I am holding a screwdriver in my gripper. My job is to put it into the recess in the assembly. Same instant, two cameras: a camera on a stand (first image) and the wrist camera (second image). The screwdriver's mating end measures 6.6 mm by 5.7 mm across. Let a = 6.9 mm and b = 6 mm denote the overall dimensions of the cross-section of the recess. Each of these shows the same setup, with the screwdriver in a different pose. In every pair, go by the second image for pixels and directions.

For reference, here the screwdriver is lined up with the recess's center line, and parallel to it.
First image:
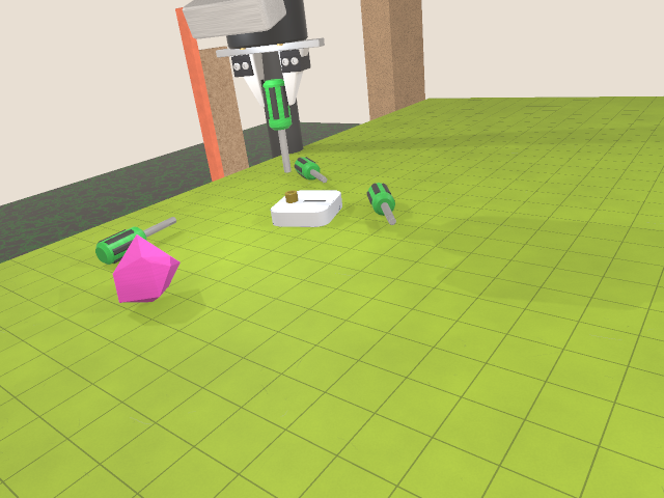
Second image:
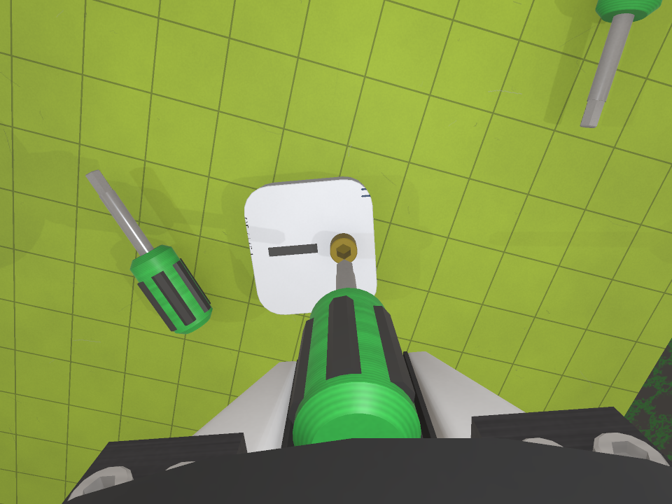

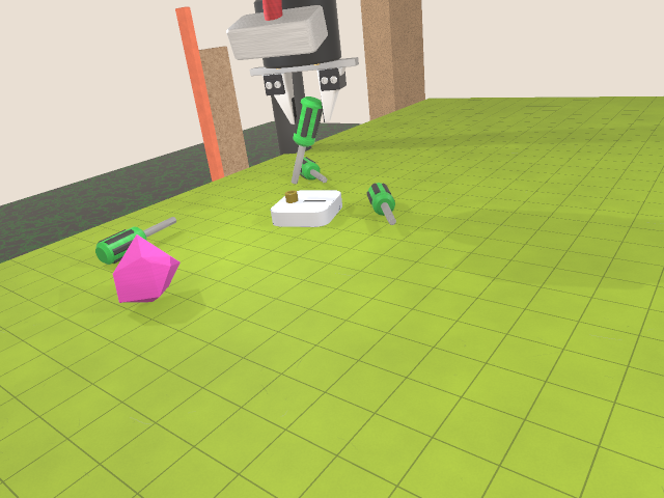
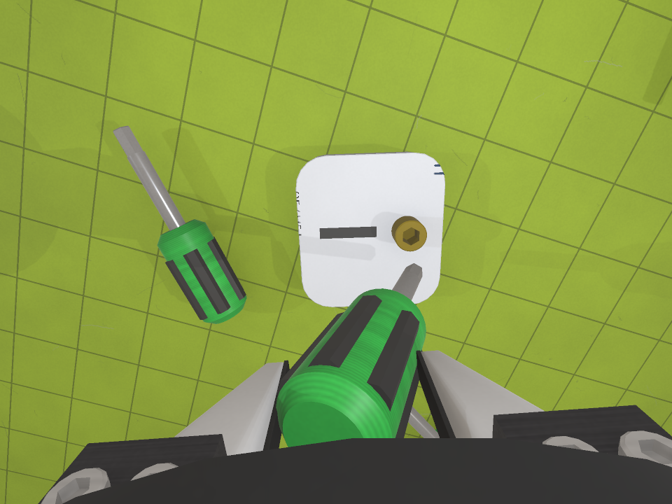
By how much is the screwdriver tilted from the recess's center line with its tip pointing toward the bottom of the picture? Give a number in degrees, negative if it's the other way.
0
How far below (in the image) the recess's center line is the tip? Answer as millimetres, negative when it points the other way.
11.6
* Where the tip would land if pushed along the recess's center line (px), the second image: (411, 266)

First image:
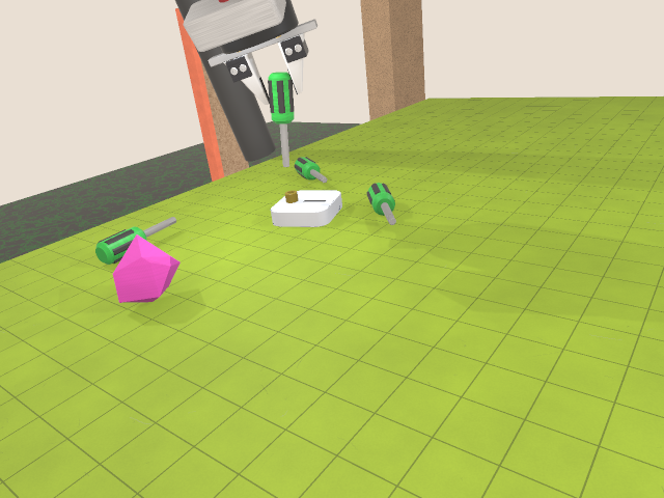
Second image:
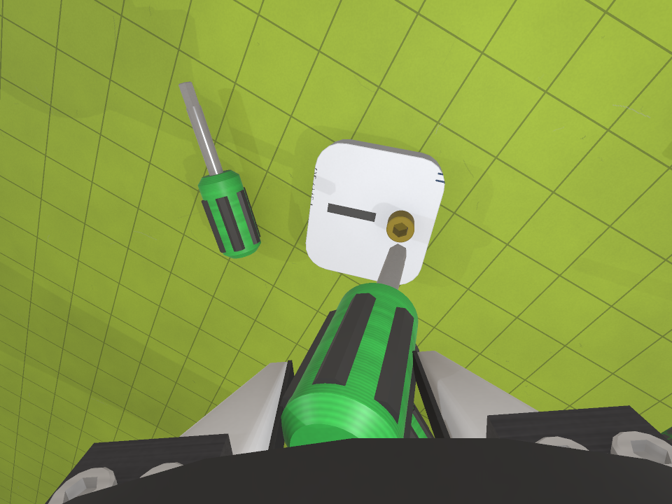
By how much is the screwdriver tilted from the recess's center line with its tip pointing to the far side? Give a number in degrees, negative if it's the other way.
1
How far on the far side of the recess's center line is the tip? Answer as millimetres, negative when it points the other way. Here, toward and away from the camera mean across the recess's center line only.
-1.2
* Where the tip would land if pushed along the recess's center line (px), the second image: (400, 227)

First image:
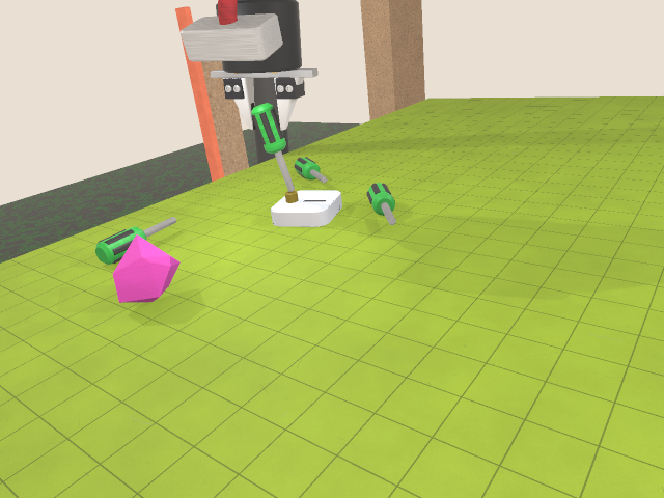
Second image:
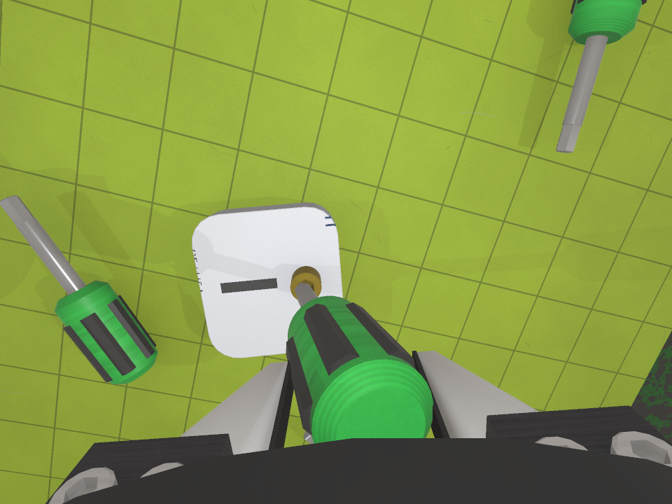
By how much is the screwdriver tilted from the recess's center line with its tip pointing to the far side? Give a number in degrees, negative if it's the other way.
6
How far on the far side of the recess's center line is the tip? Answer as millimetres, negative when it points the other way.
0.4
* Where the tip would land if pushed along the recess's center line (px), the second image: (302, 288)
